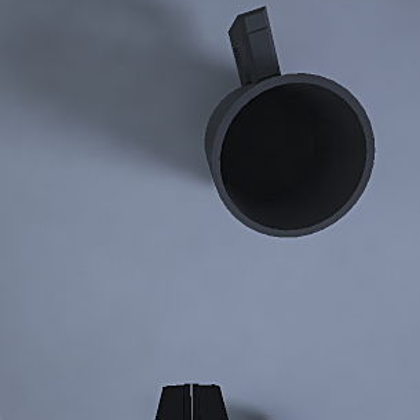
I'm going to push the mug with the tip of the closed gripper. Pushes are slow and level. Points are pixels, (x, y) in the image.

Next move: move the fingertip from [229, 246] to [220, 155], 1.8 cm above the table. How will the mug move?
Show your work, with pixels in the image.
In the image, it goes mostly up.
The center of mass is at [269, 137]. Projected to the push's height, it's at [264, 134].
The push's line passes left of the center of mass.
Pushing up, left of the center of mass, turns it clockwise.
Answer: It slides, and turns clockwise by about 25° (seen from above).
